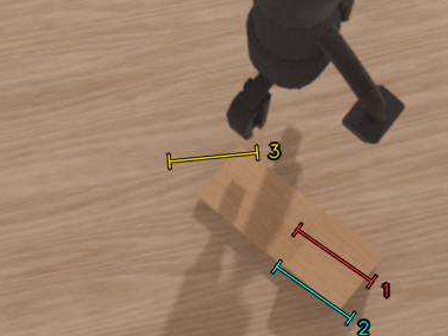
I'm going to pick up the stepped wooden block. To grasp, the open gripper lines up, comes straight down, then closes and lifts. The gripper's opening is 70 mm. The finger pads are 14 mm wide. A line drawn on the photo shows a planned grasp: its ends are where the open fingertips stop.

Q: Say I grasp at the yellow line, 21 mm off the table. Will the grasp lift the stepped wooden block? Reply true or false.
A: false
